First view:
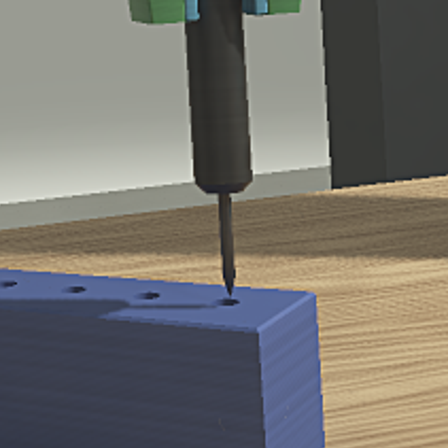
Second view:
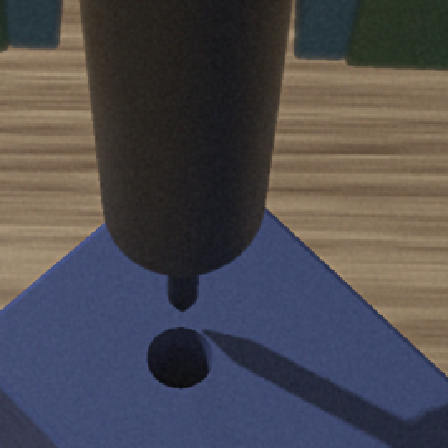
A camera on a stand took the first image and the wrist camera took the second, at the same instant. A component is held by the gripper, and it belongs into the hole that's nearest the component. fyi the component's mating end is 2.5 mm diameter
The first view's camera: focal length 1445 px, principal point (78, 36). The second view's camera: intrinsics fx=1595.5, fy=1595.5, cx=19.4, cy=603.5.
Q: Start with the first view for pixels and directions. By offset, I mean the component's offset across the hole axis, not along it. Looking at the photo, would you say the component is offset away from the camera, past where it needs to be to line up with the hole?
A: No
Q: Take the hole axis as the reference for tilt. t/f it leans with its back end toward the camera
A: false
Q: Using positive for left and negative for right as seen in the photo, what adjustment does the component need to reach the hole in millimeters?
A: +1.0 mm
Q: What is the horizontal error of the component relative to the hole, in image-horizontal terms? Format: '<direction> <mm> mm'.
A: right 1.0 mm
